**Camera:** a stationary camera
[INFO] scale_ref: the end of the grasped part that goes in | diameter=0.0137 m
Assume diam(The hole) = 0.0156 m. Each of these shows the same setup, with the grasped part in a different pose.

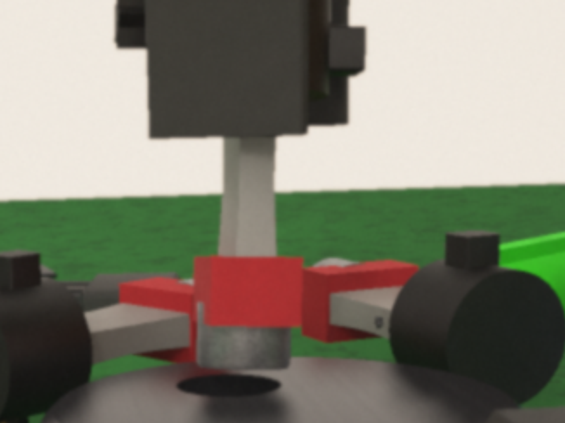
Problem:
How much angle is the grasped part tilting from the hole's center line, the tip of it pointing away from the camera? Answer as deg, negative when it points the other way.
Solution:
-8.2
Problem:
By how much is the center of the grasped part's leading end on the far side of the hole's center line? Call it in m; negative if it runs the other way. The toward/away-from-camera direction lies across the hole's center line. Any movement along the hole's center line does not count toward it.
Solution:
-0.0009
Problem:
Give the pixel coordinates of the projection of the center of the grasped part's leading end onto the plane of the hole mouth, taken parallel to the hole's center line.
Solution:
(243, 386)

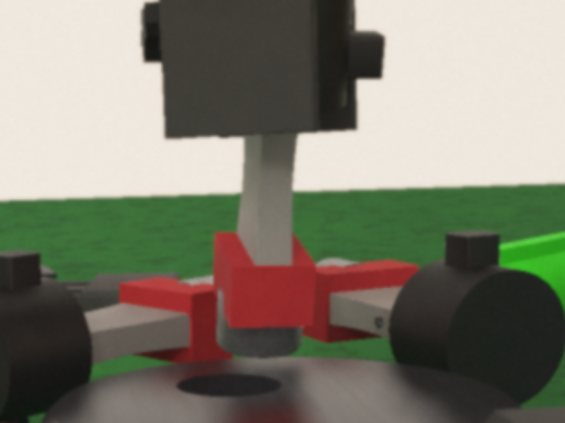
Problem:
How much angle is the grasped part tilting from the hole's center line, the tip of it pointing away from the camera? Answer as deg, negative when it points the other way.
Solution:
9.3
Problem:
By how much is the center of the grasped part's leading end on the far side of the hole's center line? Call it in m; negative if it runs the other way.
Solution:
0.0208
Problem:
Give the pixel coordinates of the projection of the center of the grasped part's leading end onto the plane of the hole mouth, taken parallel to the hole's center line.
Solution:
(258, 356)

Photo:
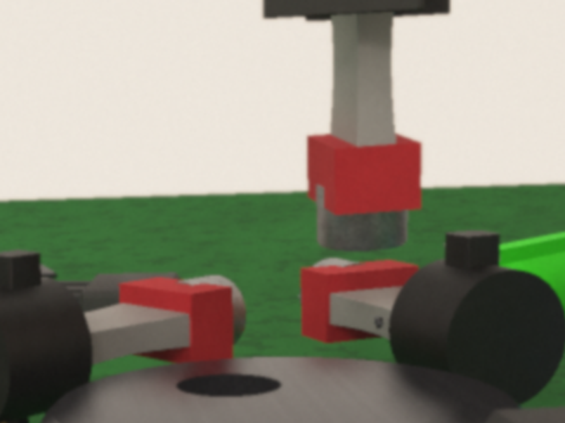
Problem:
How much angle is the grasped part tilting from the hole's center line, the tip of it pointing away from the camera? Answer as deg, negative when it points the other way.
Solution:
3.7
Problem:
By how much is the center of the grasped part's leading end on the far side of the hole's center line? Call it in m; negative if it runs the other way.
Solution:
0.0178
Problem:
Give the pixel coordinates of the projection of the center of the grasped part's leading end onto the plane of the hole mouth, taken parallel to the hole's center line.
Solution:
(361, 359)

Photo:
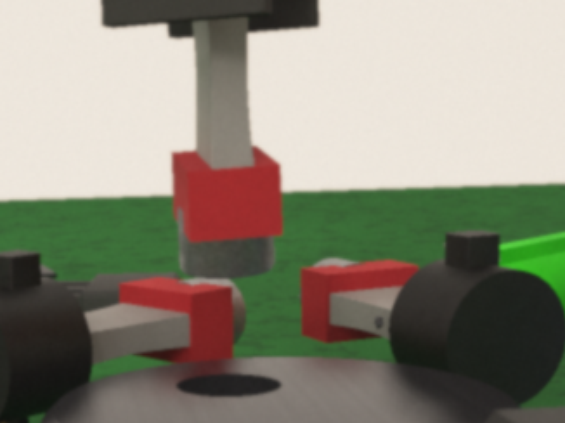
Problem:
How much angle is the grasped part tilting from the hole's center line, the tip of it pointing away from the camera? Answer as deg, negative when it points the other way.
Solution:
5.2
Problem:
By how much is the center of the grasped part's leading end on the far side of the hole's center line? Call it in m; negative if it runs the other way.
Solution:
0.0000
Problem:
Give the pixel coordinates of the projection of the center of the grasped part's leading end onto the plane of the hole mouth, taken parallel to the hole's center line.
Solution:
(228, 385)

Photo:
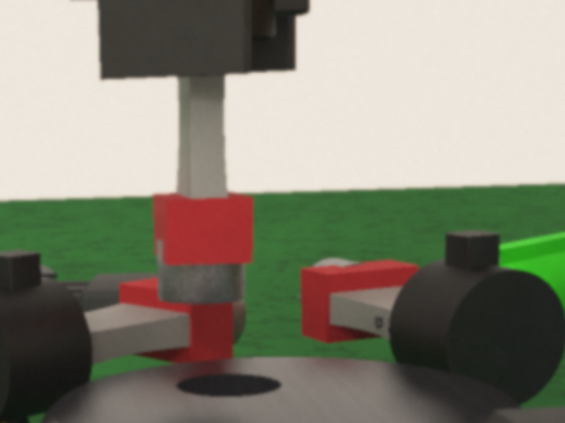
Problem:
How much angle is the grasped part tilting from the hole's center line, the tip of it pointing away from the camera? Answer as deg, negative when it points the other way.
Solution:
-2.2
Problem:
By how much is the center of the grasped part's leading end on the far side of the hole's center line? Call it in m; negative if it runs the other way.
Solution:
0.0131
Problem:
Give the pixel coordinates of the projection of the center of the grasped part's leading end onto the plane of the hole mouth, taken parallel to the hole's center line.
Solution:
(202, 366)

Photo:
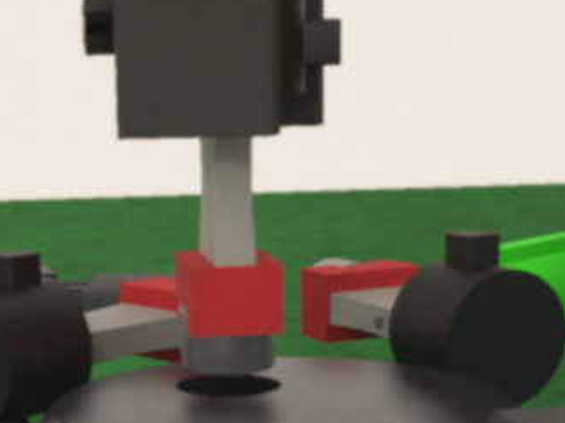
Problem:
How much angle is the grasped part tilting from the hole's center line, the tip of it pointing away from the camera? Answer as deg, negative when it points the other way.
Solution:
0.0
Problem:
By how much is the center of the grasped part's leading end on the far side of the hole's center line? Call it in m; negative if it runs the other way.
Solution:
0.0000
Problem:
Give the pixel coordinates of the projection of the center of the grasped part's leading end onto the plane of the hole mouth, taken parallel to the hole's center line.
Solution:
(228, 385)

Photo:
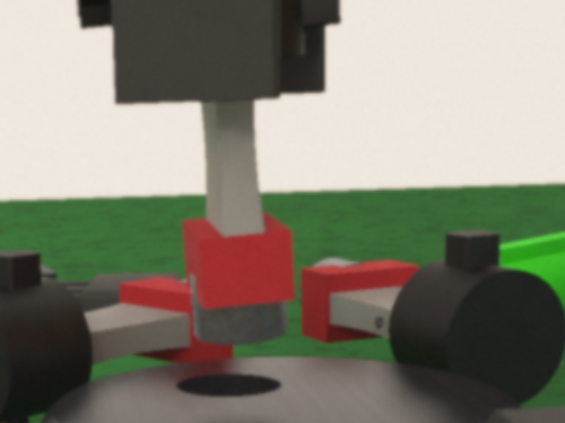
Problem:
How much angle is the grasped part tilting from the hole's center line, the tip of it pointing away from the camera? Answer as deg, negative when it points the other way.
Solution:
2.7
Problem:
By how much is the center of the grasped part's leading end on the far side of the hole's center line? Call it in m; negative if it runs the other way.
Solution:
-0.0001
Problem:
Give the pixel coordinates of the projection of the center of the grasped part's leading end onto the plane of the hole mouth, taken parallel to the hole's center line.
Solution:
(241, 385)
